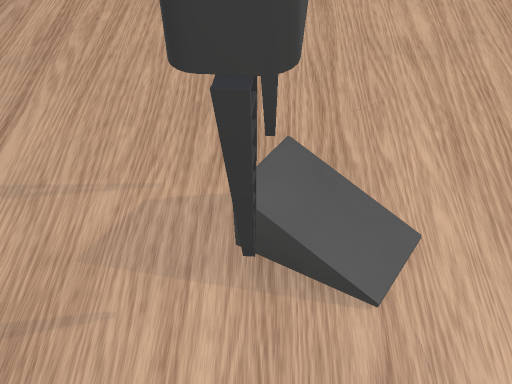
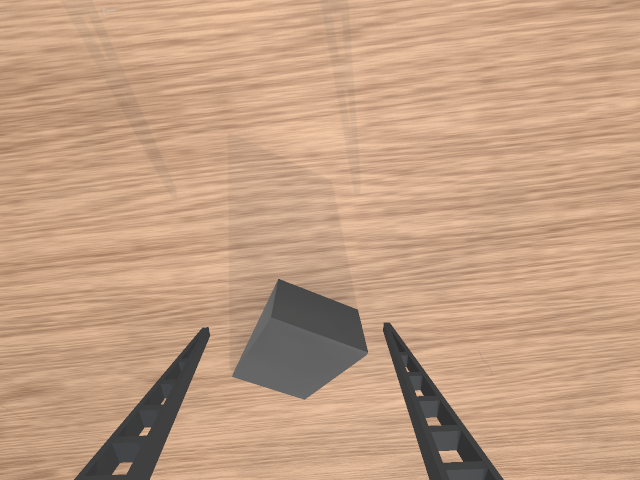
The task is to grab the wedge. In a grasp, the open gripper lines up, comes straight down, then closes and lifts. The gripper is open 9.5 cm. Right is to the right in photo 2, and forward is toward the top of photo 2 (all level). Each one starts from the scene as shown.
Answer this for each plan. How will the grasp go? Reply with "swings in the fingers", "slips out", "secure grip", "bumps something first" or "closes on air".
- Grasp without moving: slips out
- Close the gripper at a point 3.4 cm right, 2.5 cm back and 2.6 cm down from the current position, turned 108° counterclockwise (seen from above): slips out
